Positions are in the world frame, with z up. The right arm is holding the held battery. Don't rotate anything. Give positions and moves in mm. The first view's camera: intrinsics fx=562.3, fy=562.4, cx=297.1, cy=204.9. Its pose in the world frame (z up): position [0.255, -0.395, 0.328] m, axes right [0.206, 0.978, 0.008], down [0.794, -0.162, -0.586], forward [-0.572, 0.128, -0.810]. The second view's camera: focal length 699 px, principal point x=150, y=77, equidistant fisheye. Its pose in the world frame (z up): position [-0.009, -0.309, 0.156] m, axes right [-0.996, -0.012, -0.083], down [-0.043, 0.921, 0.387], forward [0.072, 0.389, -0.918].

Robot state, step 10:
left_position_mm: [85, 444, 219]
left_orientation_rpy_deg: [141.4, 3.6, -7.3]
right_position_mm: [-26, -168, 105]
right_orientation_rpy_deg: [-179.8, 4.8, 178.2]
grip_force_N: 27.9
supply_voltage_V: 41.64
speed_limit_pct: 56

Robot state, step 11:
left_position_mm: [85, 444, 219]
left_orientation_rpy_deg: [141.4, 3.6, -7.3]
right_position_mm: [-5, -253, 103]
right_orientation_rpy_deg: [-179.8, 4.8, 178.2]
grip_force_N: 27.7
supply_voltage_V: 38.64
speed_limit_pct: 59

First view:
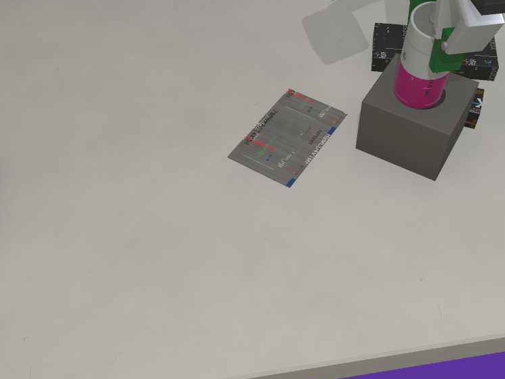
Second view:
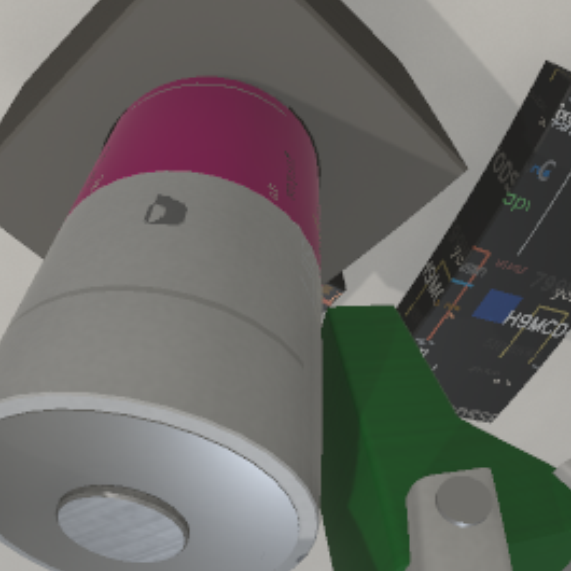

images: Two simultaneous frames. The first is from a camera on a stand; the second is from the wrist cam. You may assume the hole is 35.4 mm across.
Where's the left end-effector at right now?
[85, 444, 219]

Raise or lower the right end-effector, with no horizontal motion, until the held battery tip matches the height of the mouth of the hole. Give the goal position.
[-5, -253, 101]

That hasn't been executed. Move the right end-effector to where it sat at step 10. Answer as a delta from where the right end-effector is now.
[-21, 85, 2]

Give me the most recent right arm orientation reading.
[-179.8, 4.8, 178.2]
